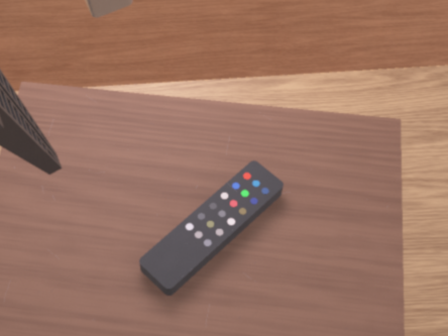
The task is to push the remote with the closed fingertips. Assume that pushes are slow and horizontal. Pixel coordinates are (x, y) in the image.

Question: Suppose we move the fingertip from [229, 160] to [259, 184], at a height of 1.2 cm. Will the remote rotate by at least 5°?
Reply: Yes
